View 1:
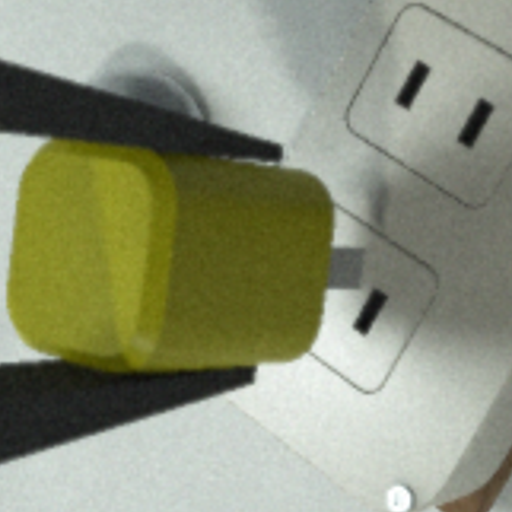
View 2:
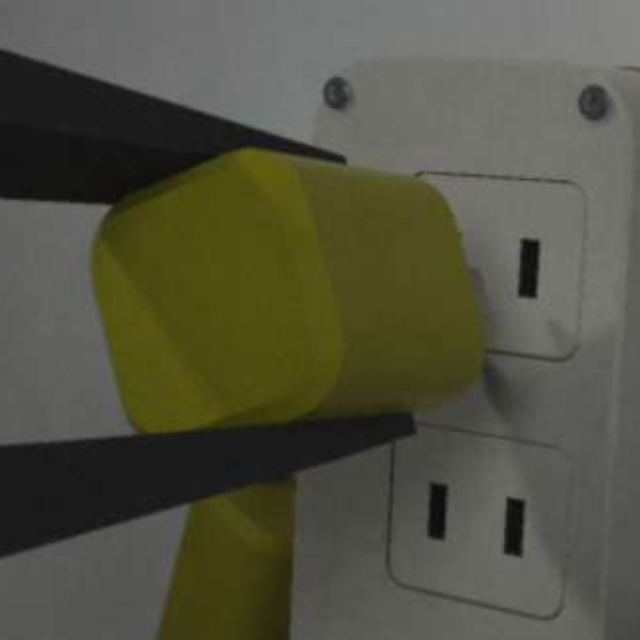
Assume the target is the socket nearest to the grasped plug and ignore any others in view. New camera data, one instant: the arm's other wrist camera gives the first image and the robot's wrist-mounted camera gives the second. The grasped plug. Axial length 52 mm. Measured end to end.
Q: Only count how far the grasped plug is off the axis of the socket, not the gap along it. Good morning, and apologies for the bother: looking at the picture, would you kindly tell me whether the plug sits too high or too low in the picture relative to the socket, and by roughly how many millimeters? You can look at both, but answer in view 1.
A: Too high, by 4.5 mm

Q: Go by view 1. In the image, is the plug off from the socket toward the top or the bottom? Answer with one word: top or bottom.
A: top

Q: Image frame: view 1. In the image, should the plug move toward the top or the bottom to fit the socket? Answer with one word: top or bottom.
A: bottom

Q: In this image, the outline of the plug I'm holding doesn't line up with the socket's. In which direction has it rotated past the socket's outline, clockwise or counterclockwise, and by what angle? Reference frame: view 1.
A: Counterclockwise, 23°.

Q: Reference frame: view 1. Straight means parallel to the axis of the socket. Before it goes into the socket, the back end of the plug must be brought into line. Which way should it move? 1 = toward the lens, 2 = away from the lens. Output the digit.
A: 1

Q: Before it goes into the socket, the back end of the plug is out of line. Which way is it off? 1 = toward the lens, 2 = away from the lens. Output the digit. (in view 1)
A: 2

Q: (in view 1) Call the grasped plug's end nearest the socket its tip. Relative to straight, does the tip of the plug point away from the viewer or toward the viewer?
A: toward

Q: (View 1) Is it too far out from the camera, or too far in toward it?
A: Too far in toward the camera, 3.0 mm.
